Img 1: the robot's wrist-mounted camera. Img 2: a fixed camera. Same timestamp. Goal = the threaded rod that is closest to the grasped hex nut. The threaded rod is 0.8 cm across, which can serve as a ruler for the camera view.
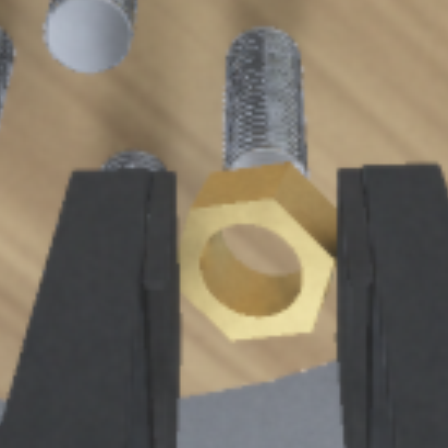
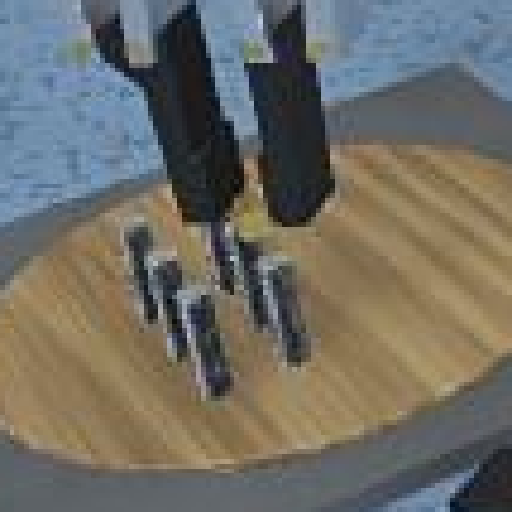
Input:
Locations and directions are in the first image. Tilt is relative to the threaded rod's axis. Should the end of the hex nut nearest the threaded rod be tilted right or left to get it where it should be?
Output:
left
